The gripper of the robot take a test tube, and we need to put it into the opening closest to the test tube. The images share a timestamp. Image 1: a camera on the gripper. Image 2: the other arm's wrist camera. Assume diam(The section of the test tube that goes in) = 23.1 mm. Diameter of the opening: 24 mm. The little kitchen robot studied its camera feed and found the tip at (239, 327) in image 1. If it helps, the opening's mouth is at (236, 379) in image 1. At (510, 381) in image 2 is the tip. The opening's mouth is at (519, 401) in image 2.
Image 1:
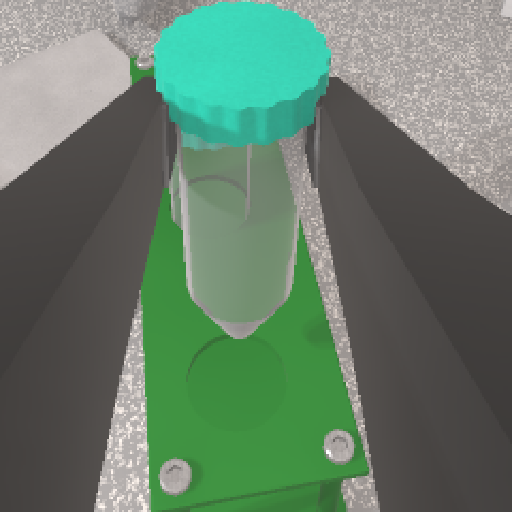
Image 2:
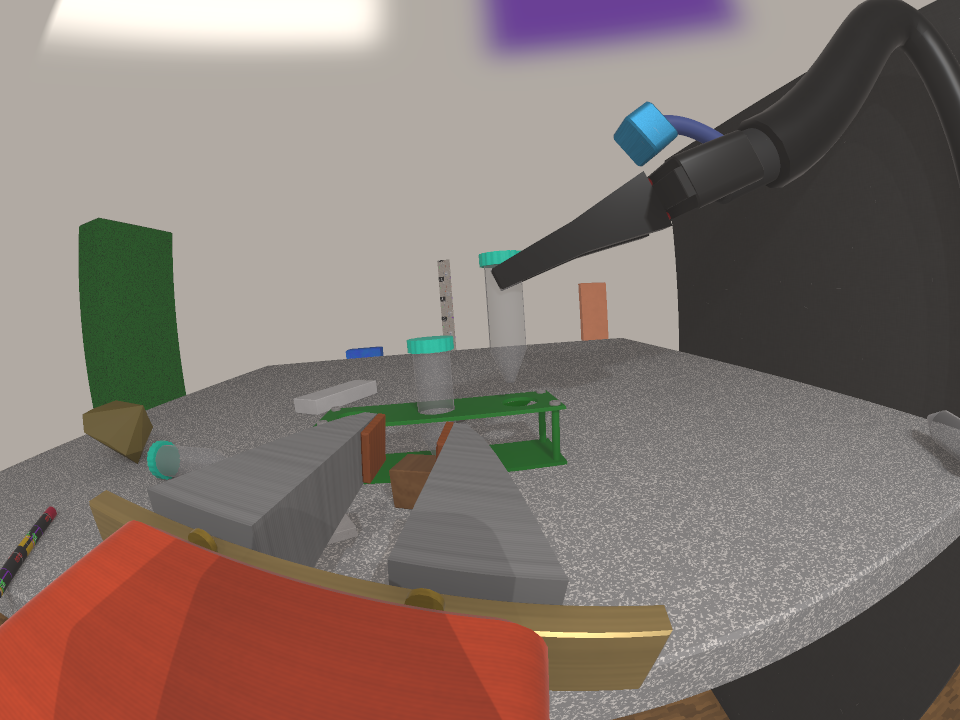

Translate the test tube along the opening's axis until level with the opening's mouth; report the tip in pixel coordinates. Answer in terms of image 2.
(511, 401)
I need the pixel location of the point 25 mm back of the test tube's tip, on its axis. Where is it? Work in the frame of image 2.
(507, 342)
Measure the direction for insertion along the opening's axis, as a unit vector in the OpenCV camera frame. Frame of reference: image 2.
[0.07, 0.99, 0.14]
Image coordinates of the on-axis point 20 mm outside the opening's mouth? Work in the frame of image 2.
(518, 371)
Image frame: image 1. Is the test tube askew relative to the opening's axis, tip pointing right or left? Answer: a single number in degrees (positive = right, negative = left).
0
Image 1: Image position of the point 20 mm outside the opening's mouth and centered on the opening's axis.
(237, 333)
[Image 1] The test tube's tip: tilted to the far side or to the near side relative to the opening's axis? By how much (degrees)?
0°
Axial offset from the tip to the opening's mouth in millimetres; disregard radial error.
13.3 mm
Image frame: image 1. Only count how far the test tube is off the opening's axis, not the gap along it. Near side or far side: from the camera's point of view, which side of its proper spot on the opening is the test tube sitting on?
Far side
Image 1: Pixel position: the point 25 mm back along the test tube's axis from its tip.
(240, 262)
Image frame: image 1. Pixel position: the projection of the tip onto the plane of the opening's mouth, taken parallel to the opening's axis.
(239, 357)
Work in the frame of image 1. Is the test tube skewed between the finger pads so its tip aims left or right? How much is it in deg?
0°
